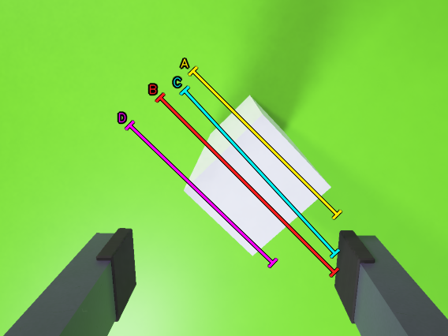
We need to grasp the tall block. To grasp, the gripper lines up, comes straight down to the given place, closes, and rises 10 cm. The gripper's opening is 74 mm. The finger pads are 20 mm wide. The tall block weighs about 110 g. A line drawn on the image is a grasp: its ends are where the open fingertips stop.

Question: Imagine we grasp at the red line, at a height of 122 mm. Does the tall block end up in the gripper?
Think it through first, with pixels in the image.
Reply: Open fingertips: (160, 97) and (334, 272)
Way in: clear.
Between the pads: nothing. They close 4 mm short of it.
Answer: No.
